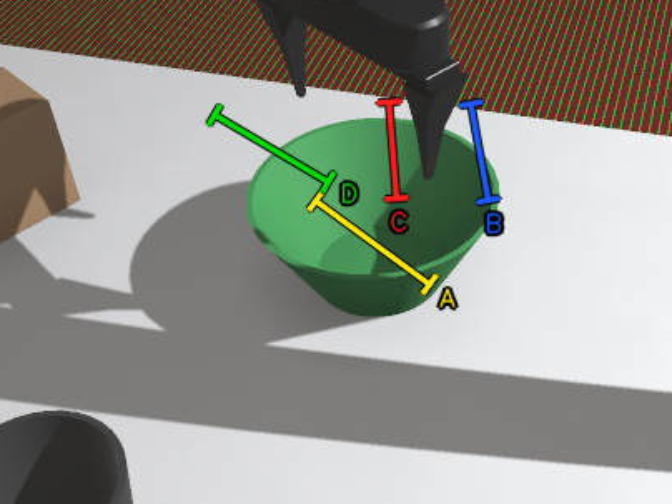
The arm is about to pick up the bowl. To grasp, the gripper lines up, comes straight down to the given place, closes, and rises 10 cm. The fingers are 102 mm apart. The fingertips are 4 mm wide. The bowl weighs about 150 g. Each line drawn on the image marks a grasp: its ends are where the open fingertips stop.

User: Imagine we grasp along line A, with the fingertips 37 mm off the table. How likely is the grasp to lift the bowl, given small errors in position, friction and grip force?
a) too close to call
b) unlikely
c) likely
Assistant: b
